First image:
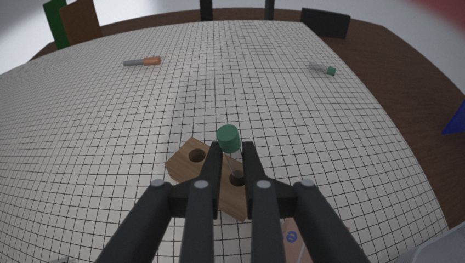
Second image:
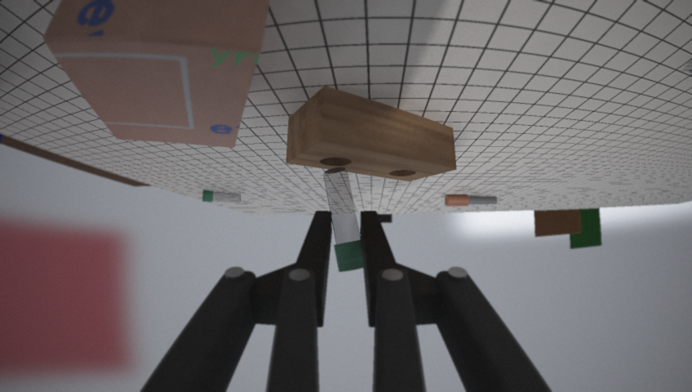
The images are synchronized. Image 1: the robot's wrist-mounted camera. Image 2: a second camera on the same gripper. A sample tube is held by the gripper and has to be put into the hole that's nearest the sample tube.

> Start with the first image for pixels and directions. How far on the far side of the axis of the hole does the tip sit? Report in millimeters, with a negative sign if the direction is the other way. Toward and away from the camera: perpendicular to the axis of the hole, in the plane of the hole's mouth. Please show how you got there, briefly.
The first image: tip at (239, 172), hole at (238, 178)
The second image: tip at (334, 170), hole at (335, 161)
Let g be the gap along the axis, d the offset away from the first image's camera, and s the offset to the right in the first image
s ≈ 0.2 mm
In the first image it looks 3.8 mm out along the axis: 0.5 g + 0.87 d = 3.8
In the second image it looks 3.2 mm out along the axis: 0.96 g + 0.27 d - 0.01 s = 3.2
Solving: g = 2.5 mm, d = 2.9 mm
So: 2.9
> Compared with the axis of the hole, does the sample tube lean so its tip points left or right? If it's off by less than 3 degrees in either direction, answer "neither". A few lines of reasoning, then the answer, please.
Tip at (239, 172)
30 mm back along its center line: (229, 140)
If it were straight, that would be at (240, 139)
The difference has a component of 11.5 px left
At about 2.05 px/mm, that's 11.5 / 2.05 = 5.6 mm
Its rear end leans asin(5.6 / 30) = 11° that way, so its tip points right
So: right
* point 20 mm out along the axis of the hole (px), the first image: (239, 159)
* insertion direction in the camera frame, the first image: [0.00, 0.68, 0.73]
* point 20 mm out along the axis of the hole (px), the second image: (335, 218)
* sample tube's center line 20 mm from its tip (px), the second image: (345, 225)
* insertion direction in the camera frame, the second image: [0.00, -0.99, 0.16]
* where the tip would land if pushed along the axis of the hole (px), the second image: (334, 164)
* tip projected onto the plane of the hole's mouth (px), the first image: (239, 174)
